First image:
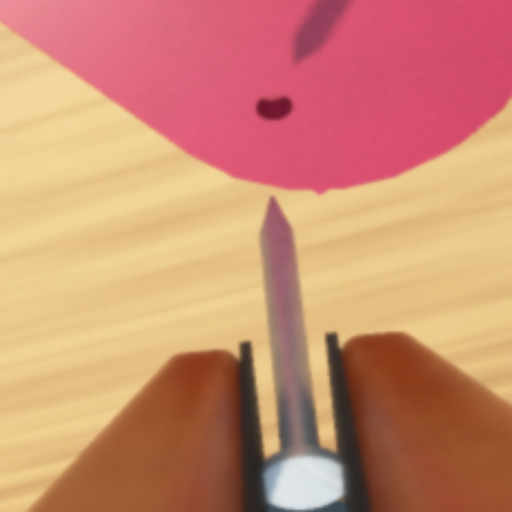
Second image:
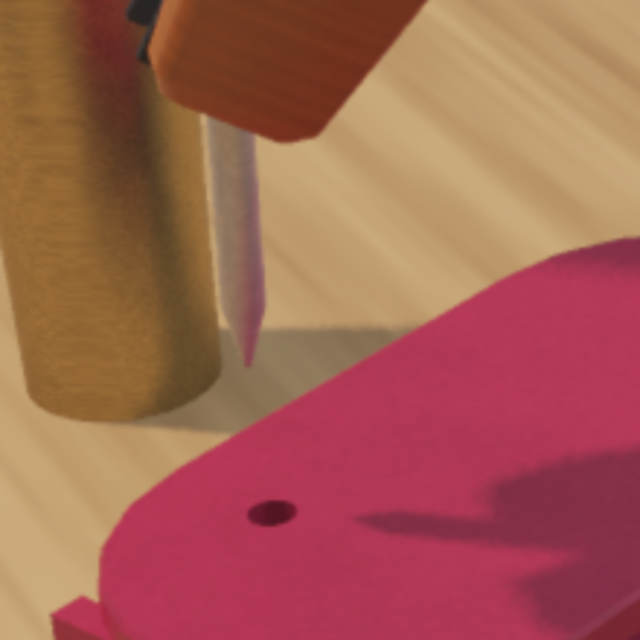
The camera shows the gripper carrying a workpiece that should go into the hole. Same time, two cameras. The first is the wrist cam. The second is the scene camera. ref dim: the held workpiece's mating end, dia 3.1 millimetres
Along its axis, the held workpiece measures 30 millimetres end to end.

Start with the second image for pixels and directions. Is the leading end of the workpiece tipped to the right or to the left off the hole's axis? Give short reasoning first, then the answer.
Leading end at [247, 366]
10 mm back along its center line: [238, 233]
If it were straight, that would be at [232, 233]
The difference has a component of 6.2 px to the right
At about 15.15 px/mm, that's 6.2 / 15.15 = 0.4 mm
Its back end leans asin(0.4 / 10) = 2° that way, so its leading end points to the left
So: Left
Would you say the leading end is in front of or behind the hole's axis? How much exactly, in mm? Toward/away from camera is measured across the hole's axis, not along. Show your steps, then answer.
The second image: leading end at [247, 366], hole at [272, 513]
The first image: leading end at [272, 197], hole at [274, 107]
Let g be the gap along the axis, d the offset away from the second image's camera, and s the offset to the right in the second image
s ≈ -0.5 mm
In the second image it looks 10.1 mm out along the axis: 0.86 g + 0.51 d = 10.1
In the first image it looks -1.0 mm across the axis (right is positive): -1.0 d + 0.08 s = -1.0
Solving: g = 11.2 mm, d = 1.0 mm
So: Behind, 1.0 mm
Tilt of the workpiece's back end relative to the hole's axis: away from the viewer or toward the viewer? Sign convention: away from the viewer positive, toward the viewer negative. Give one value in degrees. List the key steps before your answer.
Leading end at [247, 366]
10 mm back along its center line: [238, 233]
If it were straight, that would be at [232, 233]
The difference has a component of 0.5 px toward the viewer
At about 6.64 px/mm, that's 0.5 / 6.64 = 0.1 mm
Its back end leans asin(0.1 / 10) = 1° that way, so its leading end points away from the viewer
So: -1
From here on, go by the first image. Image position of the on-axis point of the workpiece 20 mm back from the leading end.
[292, 375]
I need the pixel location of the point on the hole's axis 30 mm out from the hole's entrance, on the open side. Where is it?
[301, 365]
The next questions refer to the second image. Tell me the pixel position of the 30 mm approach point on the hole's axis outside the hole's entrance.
[225, 115]
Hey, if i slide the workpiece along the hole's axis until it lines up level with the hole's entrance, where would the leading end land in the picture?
[264, 506]
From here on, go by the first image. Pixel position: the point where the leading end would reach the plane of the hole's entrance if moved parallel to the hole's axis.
[264, 111]
